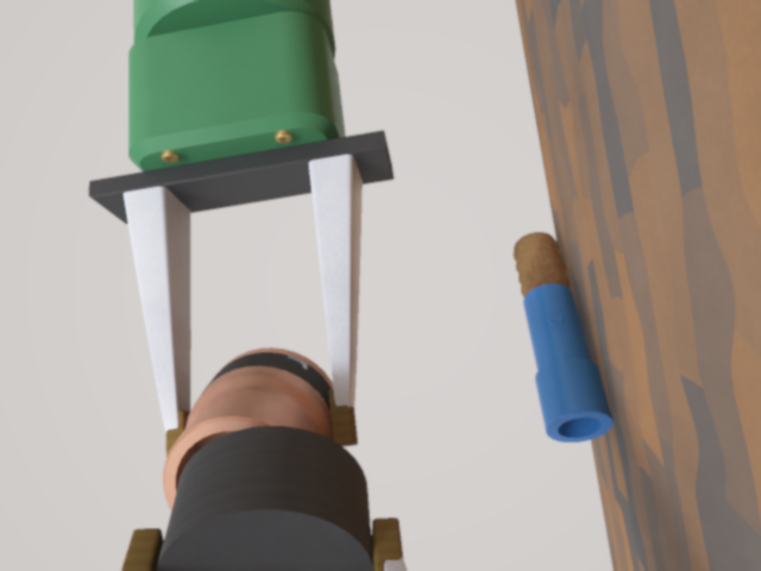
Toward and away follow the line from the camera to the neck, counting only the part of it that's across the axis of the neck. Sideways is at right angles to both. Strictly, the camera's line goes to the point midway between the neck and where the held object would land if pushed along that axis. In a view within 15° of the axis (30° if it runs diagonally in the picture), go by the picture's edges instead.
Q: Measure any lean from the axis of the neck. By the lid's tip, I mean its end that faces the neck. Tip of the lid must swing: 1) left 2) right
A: 2
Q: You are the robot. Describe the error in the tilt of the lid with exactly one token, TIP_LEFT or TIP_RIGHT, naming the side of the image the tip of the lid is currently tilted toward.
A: TIP_LEFT
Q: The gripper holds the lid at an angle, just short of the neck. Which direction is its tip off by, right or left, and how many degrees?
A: Left, 13 degrees
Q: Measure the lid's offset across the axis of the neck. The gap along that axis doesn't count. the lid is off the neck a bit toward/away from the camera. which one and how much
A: toward, 7 mm
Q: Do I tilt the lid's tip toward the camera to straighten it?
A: No.
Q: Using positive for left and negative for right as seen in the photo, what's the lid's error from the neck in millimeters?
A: -8 mm
